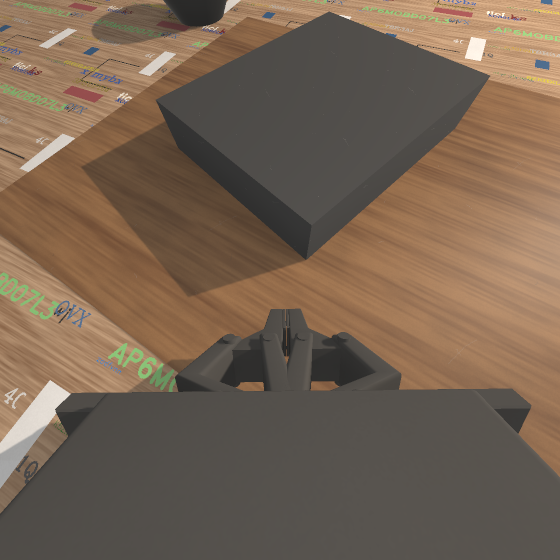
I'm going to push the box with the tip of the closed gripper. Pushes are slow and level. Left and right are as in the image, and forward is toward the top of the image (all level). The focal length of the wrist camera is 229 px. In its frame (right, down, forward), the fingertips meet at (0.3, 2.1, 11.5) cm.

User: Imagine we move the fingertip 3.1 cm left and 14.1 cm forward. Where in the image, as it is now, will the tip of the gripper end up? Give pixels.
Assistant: (242, 136)

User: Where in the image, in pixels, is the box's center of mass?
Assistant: (319, 115)

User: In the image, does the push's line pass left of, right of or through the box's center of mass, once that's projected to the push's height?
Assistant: Left of it

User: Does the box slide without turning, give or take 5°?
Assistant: No

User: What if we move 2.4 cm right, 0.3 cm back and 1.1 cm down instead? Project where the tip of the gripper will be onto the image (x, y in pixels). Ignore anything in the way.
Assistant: (330, 332)
